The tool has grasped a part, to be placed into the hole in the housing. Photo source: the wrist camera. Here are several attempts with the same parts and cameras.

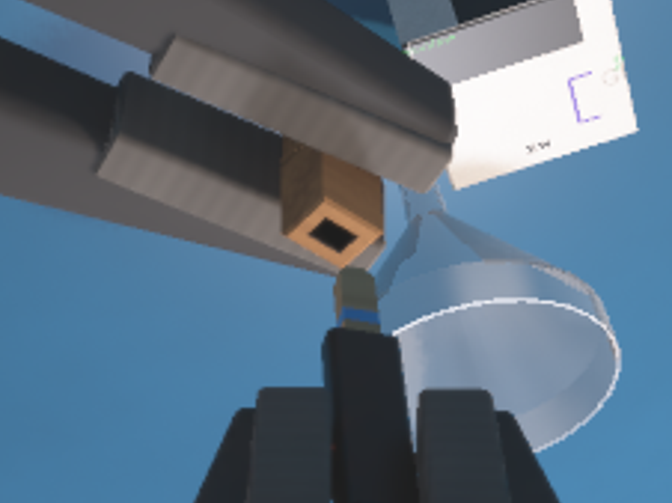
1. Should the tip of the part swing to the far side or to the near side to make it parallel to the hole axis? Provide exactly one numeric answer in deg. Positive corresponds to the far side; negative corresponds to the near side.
-2
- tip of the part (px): (352, 271)
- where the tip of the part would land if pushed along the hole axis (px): (350, 219)
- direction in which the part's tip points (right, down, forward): [-0.06, -0.62, 0.78]
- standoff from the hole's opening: 8 mm

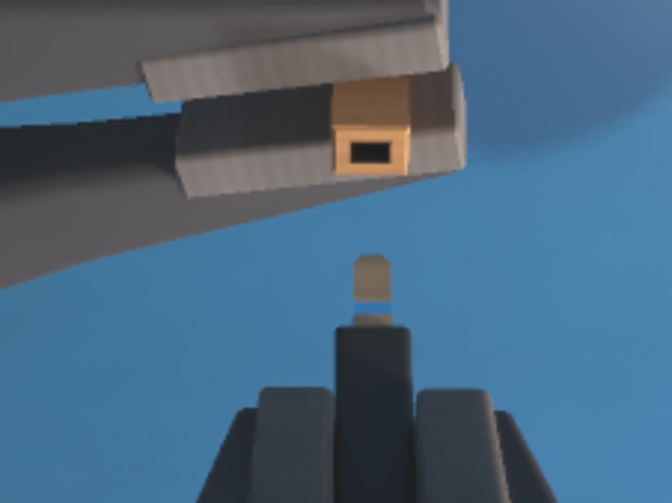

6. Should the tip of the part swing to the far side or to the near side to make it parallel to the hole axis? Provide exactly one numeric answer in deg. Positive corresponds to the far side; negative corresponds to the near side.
0
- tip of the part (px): (371, 259)
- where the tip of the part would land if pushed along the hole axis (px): (370, 152)
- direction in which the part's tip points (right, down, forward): [0.01, -0.68, 0.73]
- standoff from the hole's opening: 15 mm

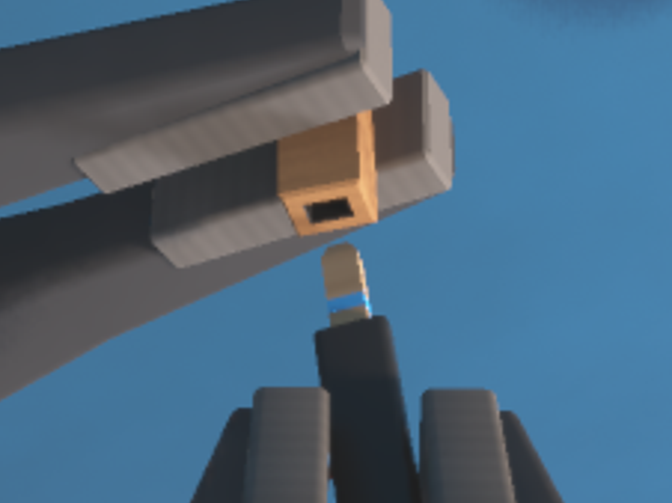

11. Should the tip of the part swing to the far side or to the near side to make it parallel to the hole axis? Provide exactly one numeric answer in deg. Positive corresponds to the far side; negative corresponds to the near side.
-2
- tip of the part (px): (339, 247)
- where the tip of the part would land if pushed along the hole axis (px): (339, 233)
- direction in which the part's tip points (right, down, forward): [-0.12, -0.74, 0.66]
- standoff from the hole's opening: 2 mm

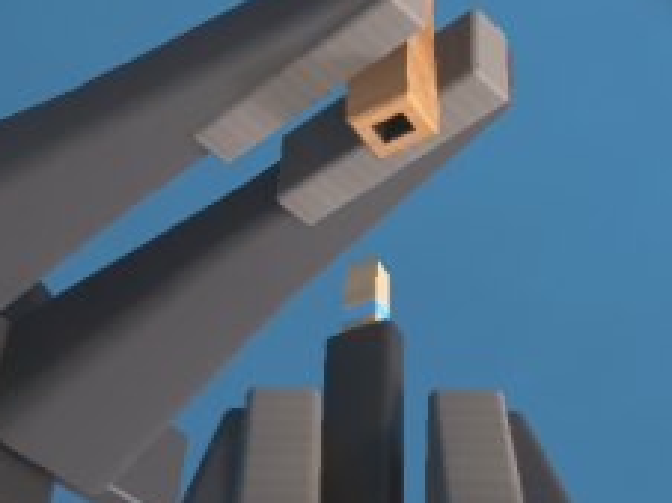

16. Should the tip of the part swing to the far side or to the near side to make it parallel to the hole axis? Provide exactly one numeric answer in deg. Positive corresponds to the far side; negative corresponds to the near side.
-1
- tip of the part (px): (366, 262)
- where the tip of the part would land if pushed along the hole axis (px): (366, 94)
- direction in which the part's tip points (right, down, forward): [0.04, -0.67, 0.74]
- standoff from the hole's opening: 25 mm

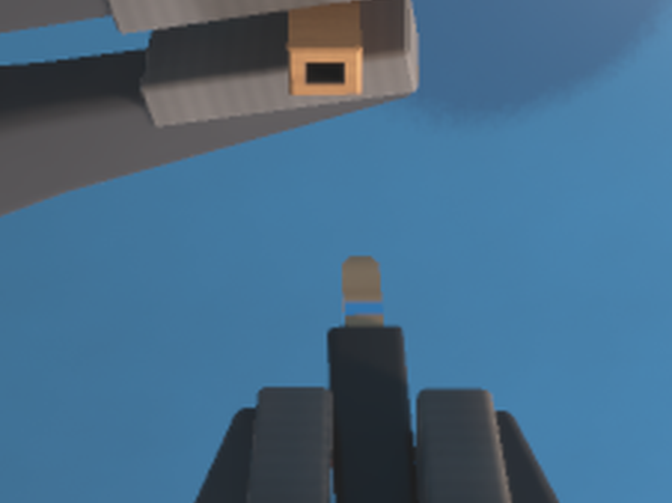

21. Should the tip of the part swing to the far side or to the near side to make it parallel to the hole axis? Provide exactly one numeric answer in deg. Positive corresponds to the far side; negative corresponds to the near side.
0
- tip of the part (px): (359, 260)
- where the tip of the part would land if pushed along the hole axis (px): (353, 71)
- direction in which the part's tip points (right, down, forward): [-0.04, -0.68, 0.73]
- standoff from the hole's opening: 29 mm

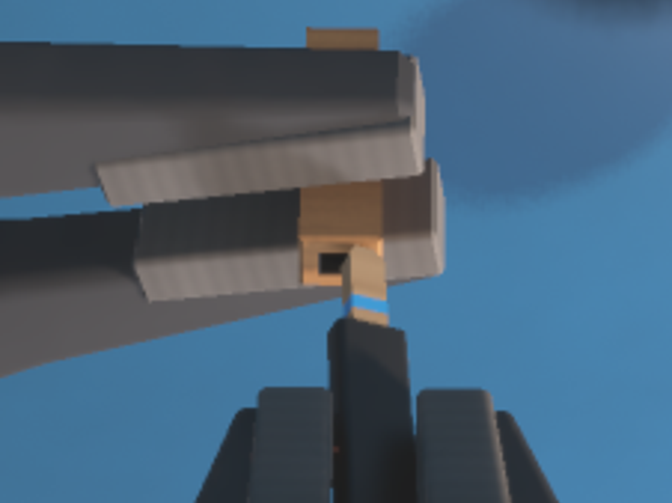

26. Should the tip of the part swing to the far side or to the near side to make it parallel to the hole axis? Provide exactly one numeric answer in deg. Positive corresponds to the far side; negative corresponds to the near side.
3
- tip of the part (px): (361, 251)
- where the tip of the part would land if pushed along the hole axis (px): (361, 249)
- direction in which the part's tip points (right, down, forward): [-0.03, -0.72, 0.69]
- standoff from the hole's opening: 0 mm

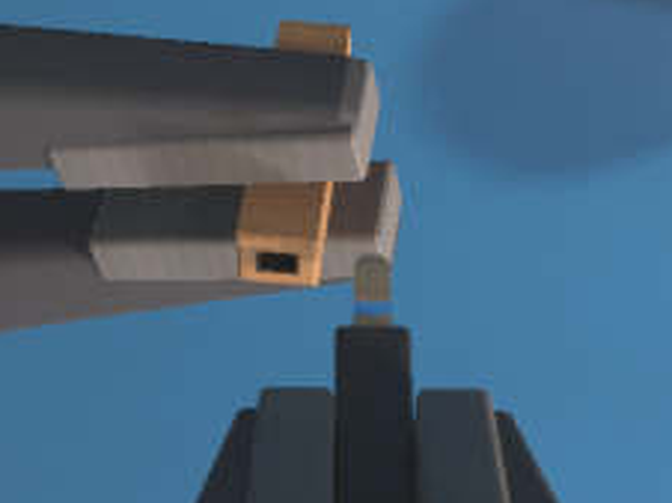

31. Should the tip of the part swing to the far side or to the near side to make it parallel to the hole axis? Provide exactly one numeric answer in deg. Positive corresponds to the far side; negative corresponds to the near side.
-3
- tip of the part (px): (371, 259)
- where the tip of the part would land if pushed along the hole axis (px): (372, 252)
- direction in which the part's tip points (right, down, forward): [0.01, -0.68, 0.73]
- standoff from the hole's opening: 1 mm

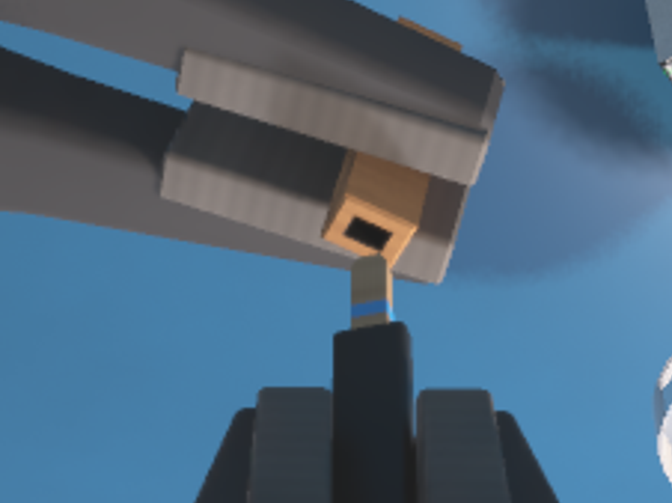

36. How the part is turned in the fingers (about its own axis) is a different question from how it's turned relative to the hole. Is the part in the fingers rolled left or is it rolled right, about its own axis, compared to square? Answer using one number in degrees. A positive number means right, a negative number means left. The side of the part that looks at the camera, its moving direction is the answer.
-16

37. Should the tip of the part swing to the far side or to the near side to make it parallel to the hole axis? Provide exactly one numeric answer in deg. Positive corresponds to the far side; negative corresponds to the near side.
2
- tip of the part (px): (371, 259)
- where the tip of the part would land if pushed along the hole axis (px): (381, 223)
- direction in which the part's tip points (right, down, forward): [0.01, -0.68, 0.73]
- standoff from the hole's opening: 5 mm
